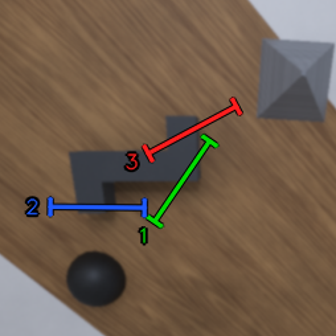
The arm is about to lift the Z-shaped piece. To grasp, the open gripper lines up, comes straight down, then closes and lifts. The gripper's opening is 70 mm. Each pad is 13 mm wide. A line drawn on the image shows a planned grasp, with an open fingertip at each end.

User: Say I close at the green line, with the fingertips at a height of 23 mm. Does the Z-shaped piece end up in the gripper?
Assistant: No
